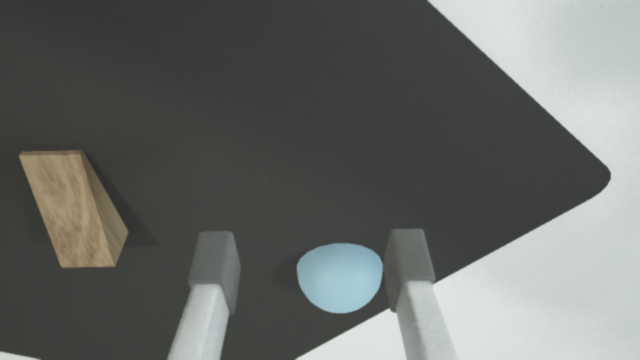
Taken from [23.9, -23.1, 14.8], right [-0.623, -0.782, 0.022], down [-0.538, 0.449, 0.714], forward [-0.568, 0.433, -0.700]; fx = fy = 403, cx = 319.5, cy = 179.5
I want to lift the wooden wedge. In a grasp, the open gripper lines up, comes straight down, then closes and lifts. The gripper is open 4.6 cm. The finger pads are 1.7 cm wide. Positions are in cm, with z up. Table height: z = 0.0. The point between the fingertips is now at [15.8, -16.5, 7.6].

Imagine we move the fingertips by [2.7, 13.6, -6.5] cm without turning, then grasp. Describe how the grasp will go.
It's held firmly, and lifts cleanly.

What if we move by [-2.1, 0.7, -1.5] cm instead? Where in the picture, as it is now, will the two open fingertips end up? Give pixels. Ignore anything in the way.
[271, 246] and [394, 245]

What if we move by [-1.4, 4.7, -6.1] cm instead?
[206, 194] and [301, 193]

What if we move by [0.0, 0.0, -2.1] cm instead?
[244, 198] and [377, 197]

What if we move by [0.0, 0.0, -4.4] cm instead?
[251, 153] and [370, 152]
